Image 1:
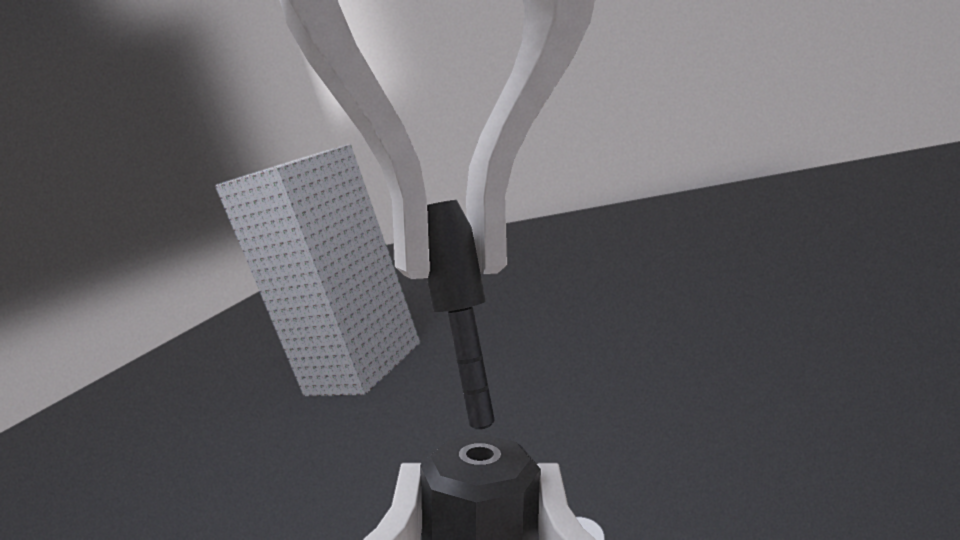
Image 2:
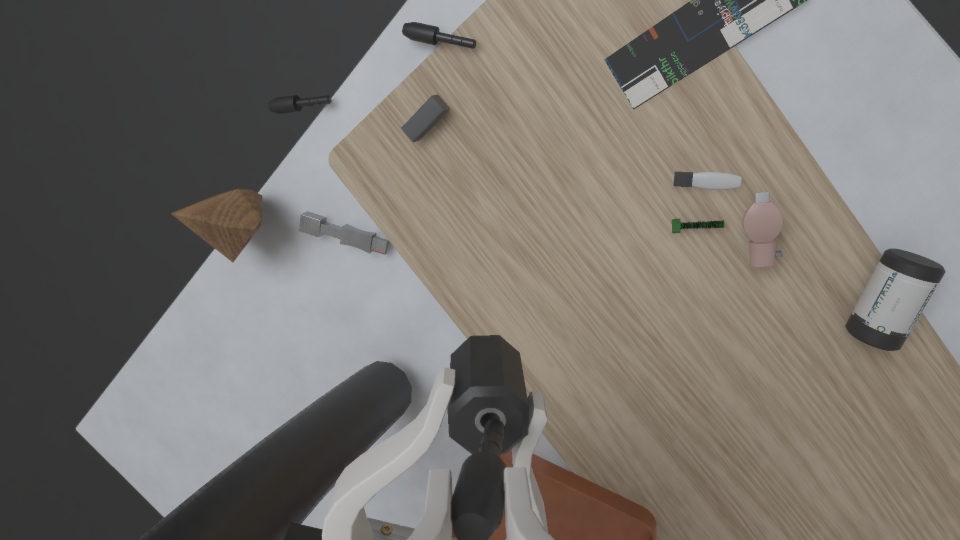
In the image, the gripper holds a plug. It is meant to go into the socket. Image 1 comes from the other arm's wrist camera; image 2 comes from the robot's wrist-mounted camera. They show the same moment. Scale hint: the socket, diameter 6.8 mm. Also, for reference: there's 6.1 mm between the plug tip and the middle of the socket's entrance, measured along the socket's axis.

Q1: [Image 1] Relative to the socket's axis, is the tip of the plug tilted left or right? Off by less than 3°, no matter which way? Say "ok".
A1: right

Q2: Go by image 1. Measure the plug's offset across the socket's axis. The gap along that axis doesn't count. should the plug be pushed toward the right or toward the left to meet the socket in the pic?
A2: toward the left

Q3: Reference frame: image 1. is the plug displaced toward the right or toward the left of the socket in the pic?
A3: toward the right

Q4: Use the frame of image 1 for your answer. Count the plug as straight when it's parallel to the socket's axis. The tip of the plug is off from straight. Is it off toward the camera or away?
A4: toward

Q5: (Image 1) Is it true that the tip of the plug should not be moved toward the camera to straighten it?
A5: Yes

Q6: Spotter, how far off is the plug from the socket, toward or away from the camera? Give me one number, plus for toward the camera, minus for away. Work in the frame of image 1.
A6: -2 mm

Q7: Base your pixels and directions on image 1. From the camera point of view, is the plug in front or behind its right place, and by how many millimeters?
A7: Behind, 2 mm
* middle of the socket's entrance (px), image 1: [479, 453]
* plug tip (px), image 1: [482, 426]
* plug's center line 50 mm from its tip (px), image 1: [443, 224]
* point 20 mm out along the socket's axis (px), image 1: [480, 375]
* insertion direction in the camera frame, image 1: [0.00, 0.98, 0.20]
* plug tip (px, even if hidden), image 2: [495, 427]
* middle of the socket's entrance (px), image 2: [490, 421]
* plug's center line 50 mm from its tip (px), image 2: [474, 517]
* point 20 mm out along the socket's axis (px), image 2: [492, 460]
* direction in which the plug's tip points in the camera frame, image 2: [0.12, -0.16, 0.98]
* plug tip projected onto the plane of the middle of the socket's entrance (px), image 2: [494, 415]
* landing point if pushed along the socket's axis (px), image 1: [482, 449]

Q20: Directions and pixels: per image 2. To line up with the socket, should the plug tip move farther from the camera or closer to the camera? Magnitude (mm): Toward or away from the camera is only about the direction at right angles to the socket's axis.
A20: farther, 2 mm

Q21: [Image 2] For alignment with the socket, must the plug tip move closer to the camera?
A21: no
